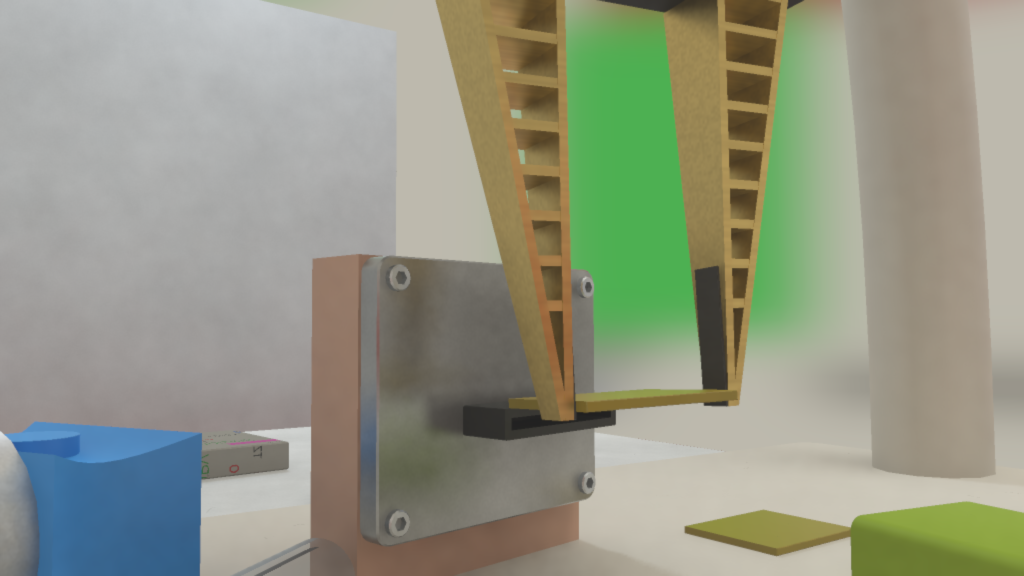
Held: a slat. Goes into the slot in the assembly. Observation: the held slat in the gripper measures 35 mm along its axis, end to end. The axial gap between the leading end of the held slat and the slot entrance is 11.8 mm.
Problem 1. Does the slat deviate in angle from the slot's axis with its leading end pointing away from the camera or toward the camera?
away

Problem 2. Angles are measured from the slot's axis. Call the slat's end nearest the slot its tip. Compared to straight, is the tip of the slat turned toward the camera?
No

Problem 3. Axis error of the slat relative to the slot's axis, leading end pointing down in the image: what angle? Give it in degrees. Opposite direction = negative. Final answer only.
1

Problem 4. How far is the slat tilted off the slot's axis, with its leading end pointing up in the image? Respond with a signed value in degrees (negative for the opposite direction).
-1

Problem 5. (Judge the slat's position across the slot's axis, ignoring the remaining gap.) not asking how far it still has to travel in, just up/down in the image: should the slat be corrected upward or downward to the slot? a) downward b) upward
a

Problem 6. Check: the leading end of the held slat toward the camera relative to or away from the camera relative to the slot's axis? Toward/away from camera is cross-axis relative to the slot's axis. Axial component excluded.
toward
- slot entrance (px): [564, 417]
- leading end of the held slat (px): [579, 398]
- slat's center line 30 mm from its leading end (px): [651, 400]
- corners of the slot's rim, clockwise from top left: [511, 418], [611, 406], [611, 417], [511, 430]
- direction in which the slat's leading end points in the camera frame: [-0.46, 0.10, 0.88]
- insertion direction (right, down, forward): [-0.73, 0.03, 0.69]
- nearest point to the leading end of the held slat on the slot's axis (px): [599, 420]
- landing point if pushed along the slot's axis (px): [544, 395]
